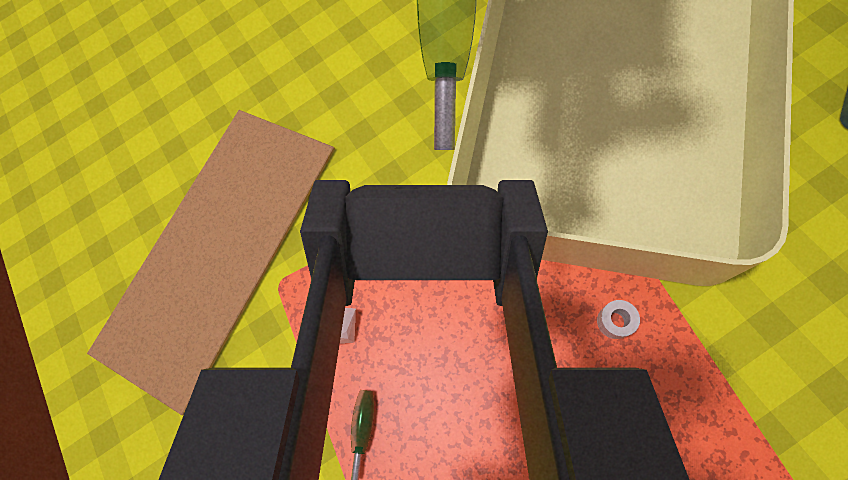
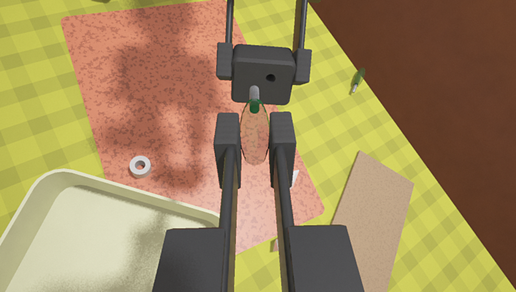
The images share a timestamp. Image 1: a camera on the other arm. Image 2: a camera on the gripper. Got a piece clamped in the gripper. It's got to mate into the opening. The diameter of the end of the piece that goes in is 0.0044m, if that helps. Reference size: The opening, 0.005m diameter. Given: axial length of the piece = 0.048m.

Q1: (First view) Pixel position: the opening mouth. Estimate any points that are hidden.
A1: (406, 188)
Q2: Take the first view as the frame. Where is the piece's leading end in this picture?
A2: (444, 150)
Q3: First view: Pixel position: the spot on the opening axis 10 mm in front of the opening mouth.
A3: (405, 139)
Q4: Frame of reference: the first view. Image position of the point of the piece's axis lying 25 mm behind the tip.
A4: (446, 24)
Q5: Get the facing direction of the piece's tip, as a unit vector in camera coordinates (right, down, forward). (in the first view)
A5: [-0.01, 0.98, 0.18]
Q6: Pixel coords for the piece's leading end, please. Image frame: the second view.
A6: (254, 89)
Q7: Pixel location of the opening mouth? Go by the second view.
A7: (270, 78)
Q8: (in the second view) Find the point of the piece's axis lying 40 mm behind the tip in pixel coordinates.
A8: (254, 142)
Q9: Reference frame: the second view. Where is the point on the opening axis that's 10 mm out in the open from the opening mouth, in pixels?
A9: (271, 89)
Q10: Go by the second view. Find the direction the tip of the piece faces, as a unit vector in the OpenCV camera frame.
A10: [-0.02, -0.65, 0.76]
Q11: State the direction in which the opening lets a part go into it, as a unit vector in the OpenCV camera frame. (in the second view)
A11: [-0.02, -0.66, 0.75]
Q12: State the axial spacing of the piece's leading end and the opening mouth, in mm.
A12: 7.9 mm
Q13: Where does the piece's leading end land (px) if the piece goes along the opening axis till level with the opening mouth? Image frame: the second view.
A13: (254, 81)
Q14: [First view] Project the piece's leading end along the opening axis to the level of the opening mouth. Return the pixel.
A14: (444, 187)
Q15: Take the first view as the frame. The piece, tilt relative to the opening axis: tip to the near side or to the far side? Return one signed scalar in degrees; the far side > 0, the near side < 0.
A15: 1
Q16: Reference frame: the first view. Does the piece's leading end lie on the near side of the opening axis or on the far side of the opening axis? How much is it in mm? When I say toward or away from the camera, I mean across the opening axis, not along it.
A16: far side, 2.1 mm
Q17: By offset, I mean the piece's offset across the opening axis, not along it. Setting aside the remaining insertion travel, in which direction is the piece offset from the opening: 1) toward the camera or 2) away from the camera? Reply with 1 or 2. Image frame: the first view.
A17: 2
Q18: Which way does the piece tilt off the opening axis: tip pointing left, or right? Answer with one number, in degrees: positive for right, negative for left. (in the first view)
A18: 0
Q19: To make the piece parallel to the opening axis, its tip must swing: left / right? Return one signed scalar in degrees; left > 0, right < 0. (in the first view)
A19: 0
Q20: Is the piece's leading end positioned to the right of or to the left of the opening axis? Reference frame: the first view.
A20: right
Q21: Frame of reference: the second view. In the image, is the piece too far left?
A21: Yes
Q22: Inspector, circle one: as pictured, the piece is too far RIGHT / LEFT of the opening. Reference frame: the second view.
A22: Left
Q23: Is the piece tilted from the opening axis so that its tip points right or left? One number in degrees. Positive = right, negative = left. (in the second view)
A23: 0
